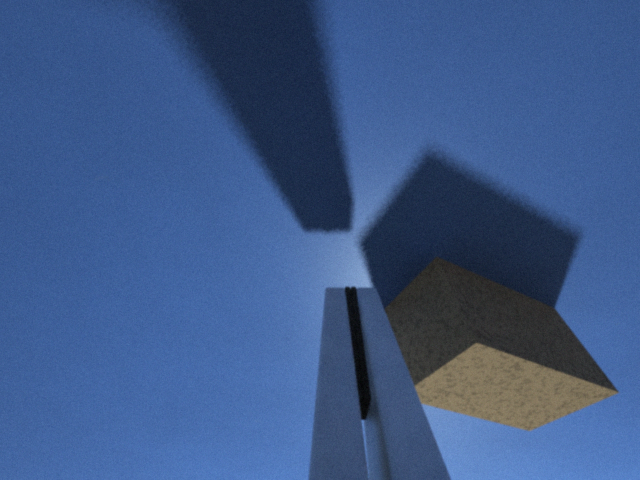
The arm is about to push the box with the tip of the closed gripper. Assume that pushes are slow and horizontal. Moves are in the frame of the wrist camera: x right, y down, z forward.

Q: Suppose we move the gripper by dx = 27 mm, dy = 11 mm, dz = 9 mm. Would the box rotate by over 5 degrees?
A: No
